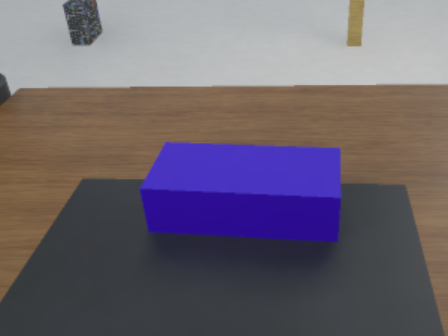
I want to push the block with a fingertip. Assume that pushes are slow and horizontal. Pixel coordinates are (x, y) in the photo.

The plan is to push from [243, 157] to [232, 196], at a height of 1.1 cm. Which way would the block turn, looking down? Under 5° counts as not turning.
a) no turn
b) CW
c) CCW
c
